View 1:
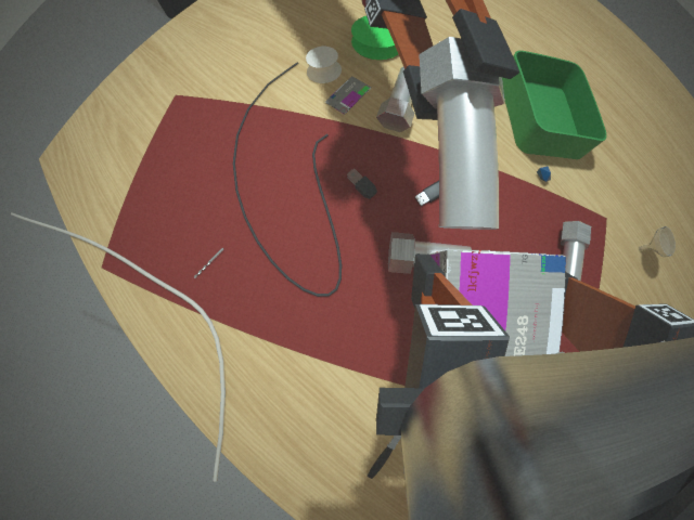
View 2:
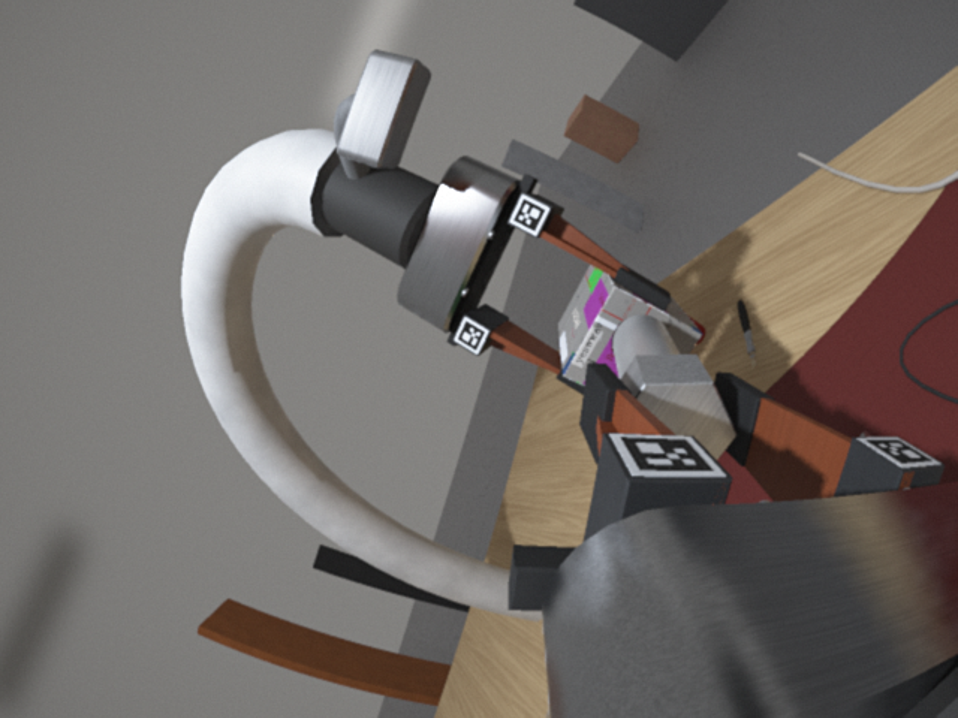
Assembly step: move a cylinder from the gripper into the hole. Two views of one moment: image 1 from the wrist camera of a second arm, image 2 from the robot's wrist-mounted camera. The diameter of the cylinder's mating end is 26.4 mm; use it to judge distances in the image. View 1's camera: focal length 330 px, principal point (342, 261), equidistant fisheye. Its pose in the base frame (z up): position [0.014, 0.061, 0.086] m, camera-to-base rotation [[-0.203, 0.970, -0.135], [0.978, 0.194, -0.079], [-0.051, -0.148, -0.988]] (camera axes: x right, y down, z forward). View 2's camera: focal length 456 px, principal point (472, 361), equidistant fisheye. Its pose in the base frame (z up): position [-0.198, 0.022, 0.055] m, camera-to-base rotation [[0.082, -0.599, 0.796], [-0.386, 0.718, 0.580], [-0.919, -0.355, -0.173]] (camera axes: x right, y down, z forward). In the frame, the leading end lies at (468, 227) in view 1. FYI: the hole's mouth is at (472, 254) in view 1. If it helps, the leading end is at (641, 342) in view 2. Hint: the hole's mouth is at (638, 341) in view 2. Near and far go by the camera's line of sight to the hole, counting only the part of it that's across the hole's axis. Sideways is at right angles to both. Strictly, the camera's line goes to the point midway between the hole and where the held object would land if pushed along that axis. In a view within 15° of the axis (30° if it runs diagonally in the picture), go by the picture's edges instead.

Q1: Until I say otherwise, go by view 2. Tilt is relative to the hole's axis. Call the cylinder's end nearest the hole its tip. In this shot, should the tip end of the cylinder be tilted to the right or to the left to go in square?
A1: It should be tilted to the left.
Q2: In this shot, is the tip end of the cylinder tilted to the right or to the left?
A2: It's tilted to the right.
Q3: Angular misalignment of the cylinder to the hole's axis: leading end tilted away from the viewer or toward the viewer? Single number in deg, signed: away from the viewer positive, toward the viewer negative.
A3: +5
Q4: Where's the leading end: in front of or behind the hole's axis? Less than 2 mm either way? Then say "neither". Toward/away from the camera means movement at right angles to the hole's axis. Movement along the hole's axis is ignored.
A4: in front
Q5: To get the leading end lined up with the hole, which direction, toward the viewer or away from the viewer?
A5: away
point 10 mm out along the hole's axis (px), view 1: (473, 231)
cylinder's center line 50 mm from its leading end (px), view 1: (466, 117)
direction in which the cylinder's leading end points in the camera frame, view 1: [-0.02, 1.00, 0.07]
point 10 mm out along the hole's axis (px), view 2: (642, 350)
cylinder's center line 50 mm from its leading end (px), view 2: (658, 390)
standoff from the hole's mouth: 11 mm
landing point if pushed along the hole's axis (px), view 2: (636, 333)
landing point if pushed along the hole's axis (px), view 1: (468, 253)
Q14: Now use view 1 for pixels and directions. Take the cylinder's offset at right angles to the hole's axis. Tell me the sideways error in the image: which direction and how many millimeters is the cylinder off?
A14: Left, 2 mm
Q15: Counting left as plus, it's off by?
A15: 2 mm
